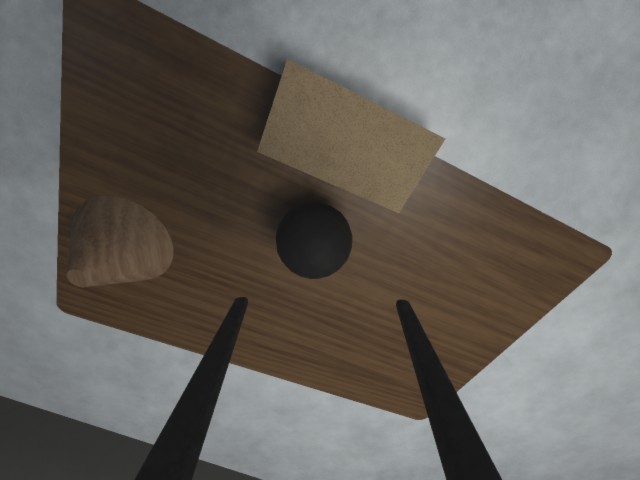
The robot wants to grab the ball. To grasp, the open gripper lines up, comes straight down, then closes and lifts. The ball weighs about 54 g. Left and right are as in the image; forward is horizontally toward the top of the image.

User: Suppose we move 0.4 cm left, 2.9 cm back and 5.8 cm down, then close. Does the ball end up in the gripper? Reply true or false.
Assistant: false
